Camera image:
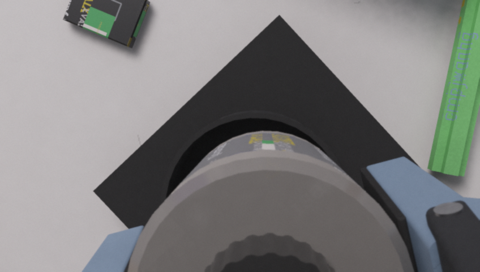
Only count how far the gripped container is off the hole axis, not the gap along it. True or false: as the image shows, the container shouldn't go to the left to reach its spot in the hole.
False

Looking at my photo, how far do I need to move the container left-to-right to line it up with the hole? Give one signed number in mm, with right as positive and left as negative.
-4 mm
